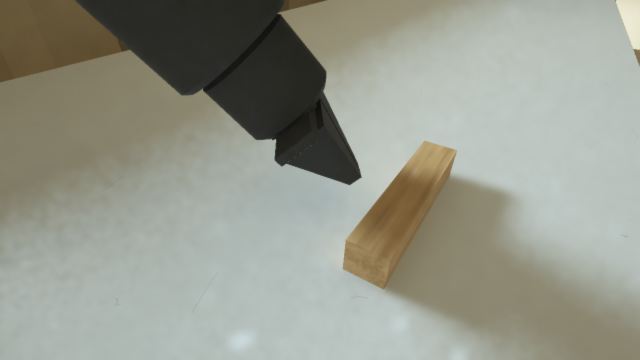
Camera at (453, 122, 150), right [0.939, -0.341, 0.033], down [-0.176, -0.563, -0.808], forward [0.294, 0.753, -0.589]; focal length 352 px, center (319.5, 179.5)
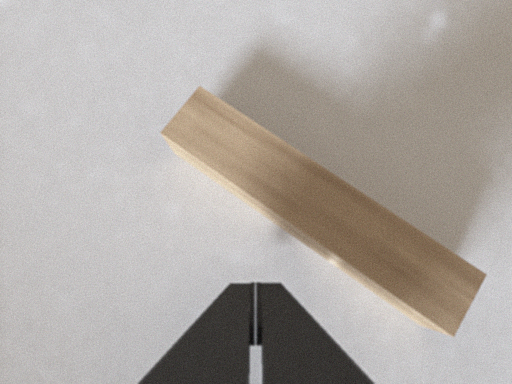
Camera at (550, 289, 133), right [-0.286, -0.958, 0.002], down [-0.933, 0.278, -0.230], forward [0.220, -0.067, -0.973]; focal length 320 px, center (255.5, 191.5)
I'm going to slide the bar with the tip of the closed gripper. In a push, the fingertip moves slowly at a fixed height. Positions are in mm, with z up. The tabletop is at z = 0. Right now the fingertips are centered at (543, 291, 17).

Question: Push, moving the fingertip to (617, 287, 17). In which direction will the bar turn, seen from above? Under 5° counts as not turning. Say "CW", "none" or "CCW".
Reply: CW

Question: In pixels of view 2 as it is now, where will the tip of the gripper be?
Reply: (212, 101)

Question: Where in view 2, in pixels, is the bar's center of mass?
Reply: (309, 205)
